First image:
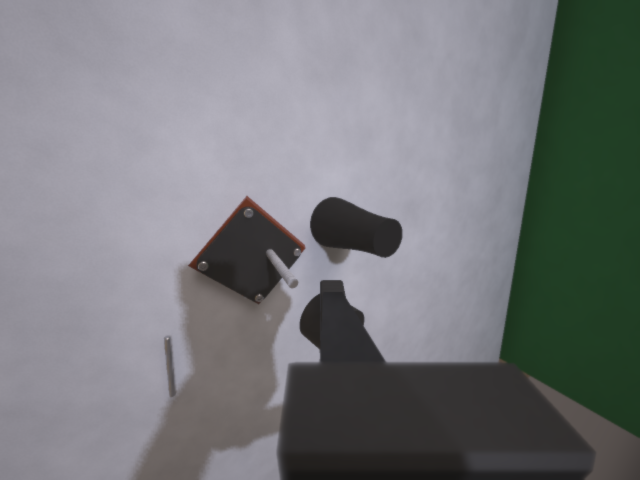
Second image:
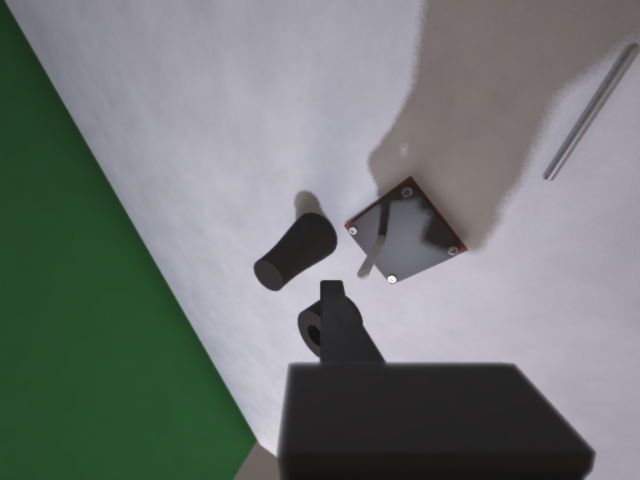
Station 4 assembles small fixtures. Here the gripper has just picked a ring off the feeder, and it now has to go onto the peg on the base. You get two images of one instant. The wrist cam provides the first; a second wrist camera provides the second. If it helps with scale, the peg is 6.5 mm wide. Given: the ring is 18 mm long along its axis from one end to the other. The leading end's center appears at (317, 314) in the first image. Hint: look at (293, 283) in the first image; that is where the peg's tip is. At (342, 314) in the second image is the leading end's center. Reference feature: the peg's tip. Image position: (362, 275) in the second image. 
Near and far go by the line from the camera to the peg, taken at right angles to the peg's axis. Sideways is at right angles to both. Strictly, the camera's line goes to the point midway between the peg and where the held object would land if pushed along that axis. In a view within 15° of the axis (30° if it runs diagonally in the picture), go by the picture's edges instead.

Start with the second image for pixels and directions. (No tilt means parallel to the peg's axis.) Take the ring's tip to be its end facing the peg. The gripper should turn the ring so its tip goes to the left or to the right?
So the tip goes to the left.
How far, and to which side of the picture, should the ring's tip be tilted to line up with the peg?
17.9° to the left
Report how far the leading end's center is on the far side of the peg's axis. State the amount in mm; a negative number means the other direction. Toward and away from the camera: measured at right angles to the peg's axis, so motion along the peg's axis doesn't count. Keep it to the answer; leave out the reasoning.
1
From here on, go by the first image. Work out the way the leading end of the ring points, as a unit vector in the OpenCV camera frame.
[-0.69, -0.29, 0.66]
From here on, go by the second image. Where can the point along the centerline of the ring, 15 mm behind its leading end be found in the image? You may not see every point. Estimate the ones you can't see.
(321, 331)
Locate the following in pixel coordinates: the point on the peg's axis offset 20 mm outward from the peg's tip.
(351, 295)
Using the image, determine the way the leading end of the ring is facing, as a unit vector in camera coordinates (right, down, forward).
[0.69, -0.29, 0.66]
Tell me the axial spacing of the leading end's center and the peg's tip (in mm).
34 mm
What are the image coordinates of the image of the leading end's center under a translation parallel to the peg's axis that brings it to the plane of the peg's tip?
(362, 276)
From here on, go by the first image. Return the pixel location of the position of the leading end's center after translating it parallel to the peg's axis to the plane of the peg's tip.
(293, 282)
